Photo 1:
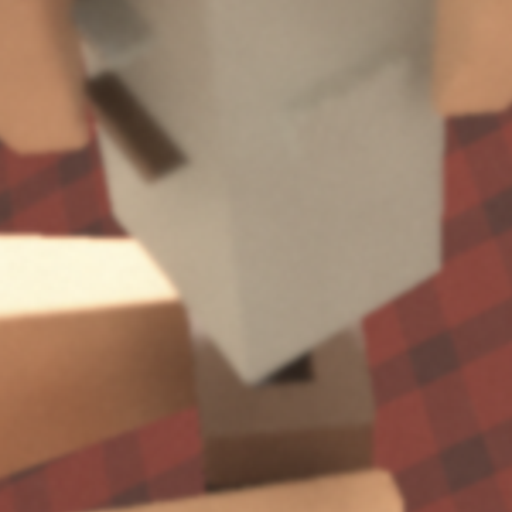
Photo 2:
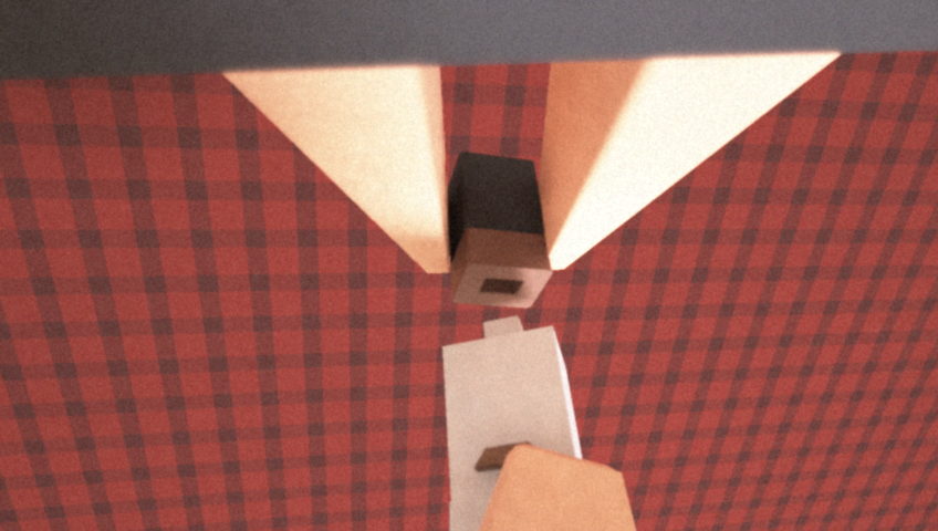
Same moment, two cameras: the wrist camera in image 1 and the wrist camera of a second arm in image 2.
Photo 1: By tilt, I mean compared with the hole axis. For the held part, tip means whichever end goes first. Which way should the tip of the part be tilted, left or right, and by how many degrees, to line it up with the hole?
Left, 2 degrees
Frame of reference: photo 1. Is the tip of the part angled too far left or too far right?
Too far right
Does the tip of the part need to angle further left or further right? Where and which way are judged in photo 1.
Further left
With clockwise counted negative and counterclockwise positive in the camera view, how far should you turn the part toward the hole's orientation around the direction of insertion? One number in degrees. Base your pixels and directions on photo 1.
-28°
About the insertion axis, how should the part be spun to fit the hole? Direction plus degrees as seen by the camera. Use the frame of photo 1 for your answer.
CW 28°
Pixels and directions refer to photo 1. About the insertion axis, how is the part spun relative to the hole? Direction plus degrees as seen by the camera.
CCW 28°
